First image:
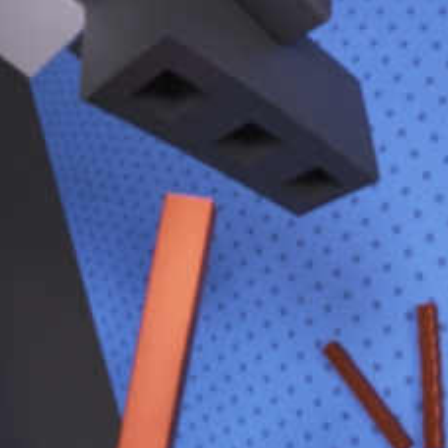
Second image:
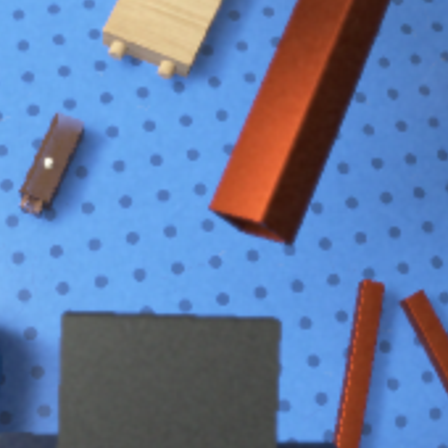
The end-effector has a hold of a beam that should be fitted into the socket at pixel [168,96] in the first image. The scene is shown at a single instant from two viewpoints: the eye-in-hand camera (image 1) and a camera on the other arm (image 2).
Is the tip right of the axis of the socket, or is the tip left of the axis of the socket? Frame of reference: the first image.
right
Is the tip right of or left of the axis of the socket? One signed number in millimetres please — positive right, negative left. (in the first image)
3.8
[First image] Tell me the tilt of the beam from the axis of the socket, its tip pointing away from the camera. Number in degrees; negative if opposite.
-18
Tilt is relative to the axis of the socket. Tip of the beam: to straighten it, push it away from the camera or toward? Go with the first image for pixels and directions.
Away
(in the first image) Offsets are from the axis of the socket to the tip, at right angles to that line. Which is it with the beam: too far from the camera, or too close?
Too far from the camera, 18.8 mm.
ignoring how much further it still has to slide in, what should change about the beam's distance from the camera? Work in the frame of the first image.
make it closer
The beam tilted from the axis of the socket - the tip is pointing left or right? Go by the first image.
right
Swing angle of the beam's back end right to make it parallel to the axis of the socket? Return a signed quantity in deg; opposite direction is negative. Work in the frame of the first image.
12
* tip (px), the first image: (192, 203)
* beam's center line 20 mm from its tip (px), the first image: (174, 298)
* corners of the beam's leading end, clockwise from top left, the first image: (164, 193), (213, 200), (218, 213), (172, 206)
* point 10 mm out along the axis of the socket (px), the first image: (170, 136)
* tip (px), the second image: (250, 227)
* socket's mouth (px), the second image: (173, 314)
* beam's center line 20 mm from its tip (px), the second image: (301, 105)
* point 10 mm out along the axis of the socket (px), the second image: (176, 234)
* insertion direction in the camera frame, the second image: [-0.03, 1.00, 0.02]
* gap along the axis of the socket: 13.0 mm
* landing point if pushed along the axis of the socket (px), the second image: (247, 317)
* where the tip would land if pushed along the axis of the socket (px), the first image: (190, 153)
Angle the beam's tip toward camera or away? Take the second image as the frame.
away
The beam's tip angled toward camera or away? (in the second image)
toward
